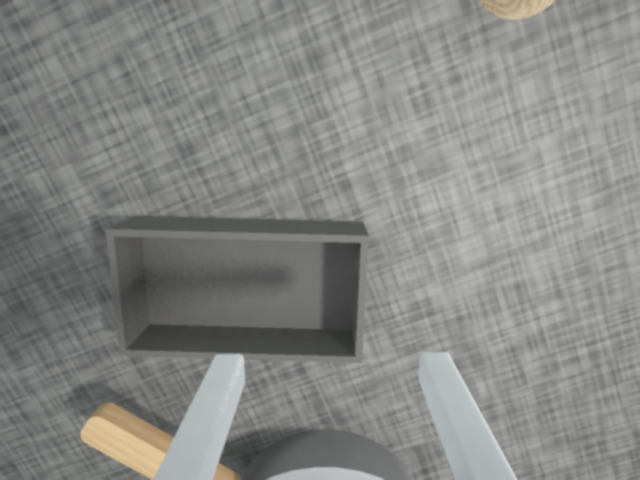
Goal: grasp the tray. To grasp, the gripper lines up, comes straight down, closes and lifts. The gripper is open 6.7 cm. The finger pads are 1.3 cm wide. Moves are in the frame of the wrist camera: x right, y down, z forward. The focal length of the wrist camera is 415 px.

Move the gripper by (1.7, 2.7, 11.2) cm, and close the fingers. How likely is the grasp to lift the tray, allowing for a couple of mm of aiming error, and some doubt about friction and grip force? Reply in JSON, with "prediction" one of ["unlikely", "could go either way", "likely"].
{"prediction": "unlikely"}

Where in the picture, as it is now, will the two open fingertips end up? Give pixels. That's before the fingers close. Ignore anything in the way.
(301, 355) and (403, 354)

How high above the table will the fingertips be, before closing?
1.0 cm
